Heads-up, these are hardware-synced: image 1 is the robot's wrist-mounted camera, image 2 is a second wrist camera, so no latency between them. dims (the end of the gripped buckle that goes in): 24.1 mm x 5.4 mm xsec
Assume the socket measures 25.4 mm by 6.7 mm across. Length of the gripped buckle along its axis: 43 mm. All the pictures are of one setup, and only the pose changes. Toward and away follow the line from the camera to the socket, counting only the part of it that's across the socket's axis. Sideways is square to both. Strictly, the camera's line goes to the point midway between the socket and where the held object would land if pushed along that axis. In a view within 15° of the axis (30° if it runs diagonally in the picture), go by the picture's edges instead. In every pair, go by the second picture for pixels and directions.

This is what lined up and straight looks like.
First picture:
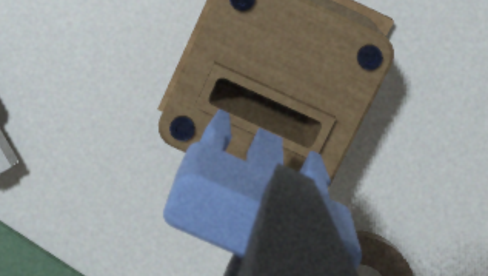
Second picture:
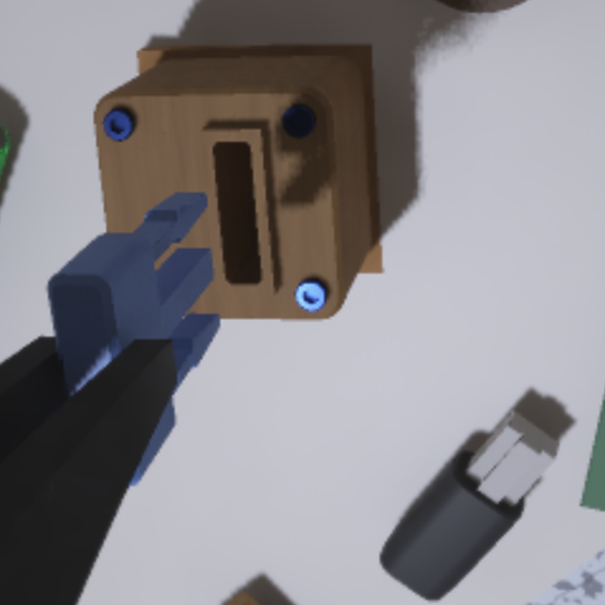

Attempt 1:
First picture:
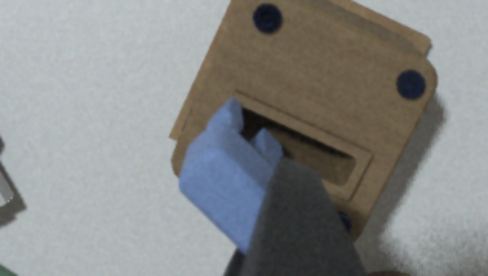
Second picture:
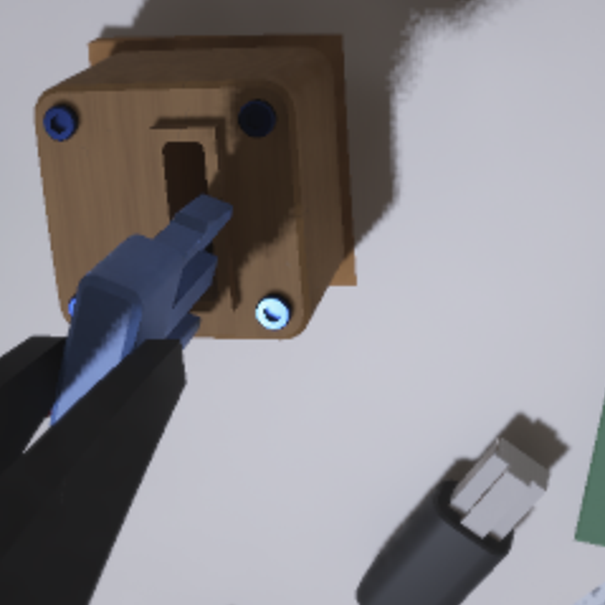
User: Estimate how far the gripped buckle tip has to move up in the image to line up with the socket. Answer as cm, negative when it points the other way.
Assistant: 0.6
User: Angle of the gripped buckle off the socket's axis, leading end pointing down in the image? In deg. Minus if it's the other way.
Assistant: 0
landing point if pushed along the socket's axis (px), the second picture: (203, 258)
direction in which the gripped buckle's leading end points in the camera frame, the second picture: [0.02, -0.31, 0.95]

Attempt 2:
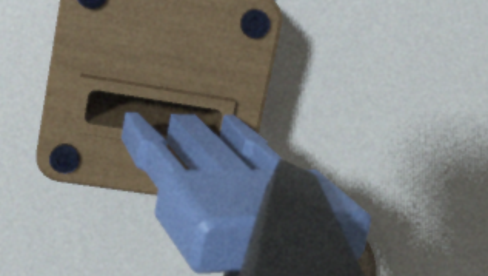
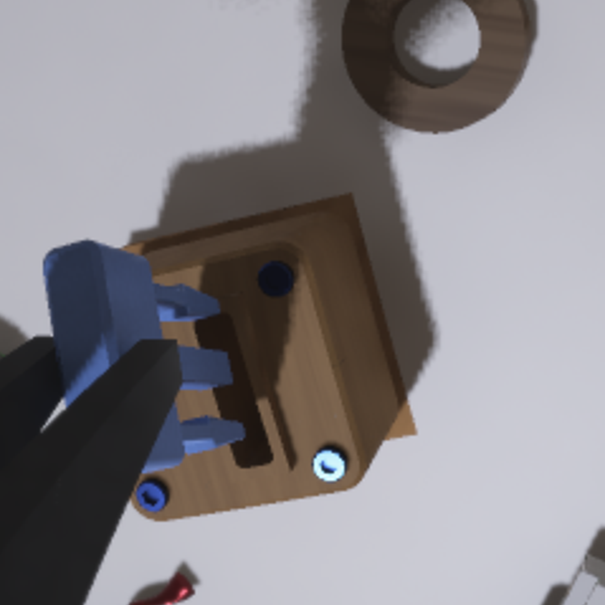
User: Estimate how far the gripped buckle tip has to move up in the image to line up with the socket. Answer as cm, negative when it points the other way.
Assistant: -0.5
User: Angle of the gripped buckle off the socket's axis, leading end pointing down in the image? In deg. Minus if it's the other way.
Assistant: 19
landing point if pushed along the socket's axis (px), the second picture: (224, 363)
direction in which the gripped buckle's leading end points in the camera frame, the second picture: [0.07, 0.16, 0.99]

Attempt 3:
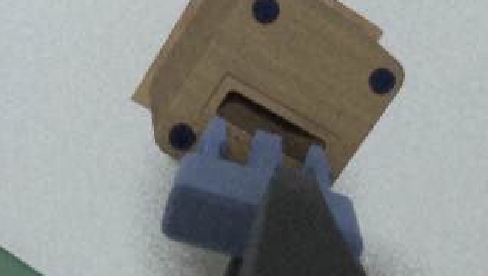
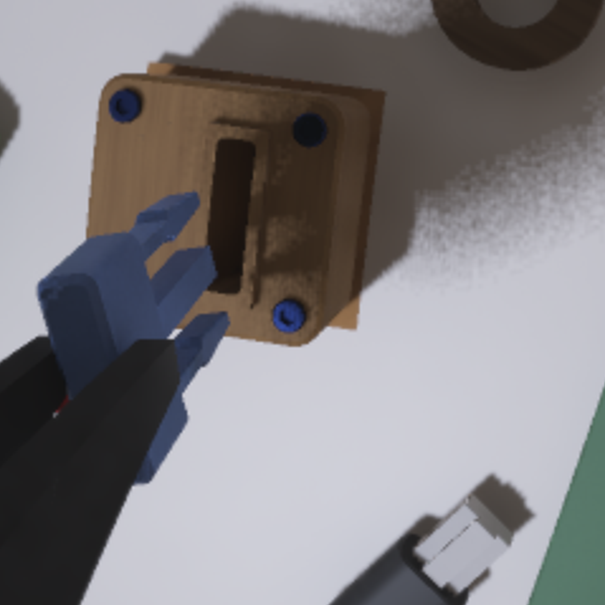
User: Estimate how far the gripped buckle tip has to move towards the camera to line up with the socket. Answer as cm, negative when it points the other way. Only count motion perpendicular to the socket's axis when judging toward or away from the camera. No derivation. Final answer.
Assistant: 0.3
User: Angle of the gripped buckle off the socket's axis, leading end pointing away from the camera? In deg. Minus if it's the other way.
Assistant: -6
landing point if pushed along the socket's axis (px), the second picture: (223, 249)
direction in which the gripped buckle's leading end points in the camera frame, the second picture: [0.00, -0.31, 0.95]

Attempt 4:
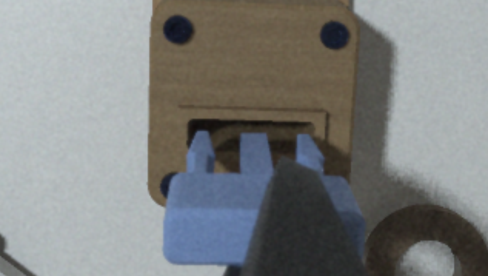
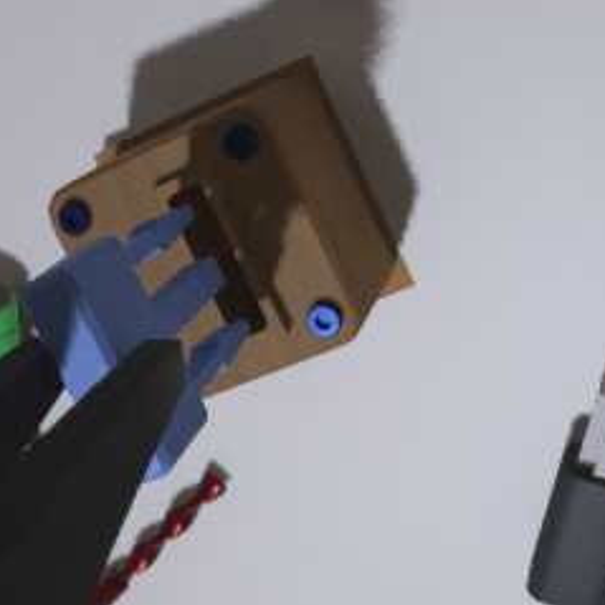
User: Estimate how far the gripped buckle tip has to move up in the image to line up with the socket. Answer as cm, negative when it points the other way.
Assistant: 0.0
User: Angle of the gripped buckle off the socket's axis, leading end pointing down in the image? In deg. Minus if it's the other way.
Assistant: 0
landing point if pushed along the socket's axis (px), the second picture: (217, 262)
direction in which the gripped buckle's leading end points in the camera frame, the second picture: [0.02, -0.26, 0.96]

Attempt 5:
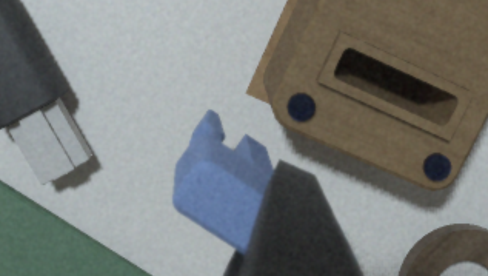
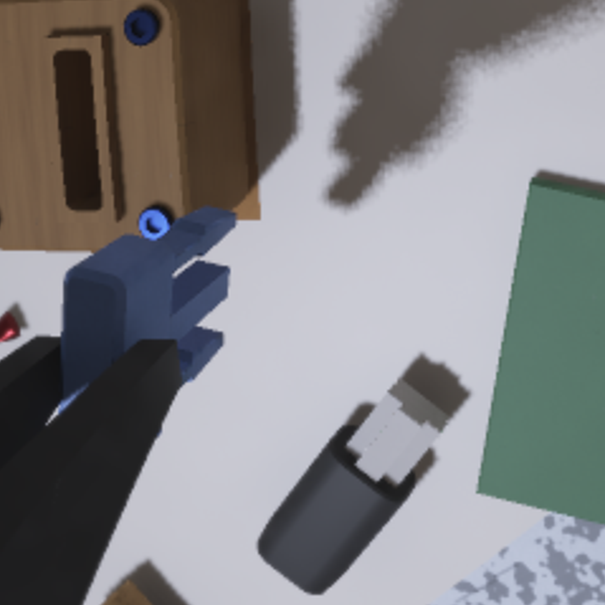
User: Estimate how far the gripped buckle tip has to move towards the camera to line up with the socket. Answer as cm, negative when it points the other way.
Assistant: -0.9
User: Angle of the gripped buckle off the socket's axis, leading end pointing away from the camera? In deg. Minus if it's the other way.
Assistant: 0
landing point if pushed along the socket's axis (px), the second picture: (221, 270)
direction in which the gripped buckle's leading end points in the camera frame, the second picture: [0.07, -0.25, 0.97]
